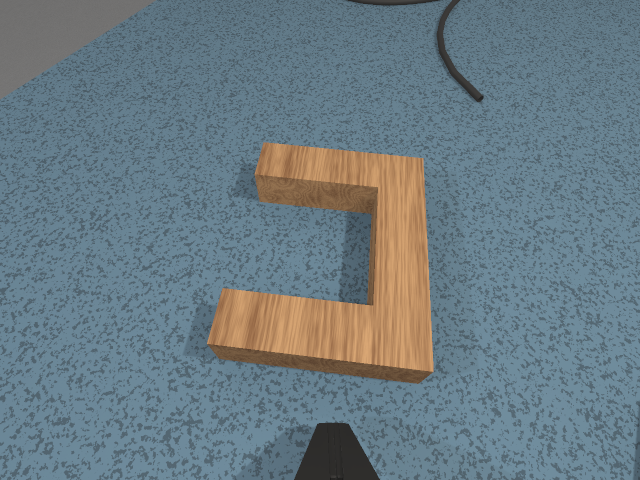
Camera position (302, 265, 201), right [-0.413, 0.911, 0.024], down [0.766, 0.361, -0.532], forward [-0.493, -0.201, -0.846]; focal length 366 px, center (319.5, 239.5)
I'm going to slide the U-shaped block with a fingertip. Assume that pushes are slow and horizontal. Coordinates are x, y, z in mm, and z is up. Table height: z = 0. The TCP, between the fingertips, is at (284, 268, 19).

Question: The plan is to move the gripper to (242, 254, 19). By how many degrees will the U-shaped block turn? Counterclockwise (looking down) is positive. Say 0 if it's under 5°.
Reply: 0
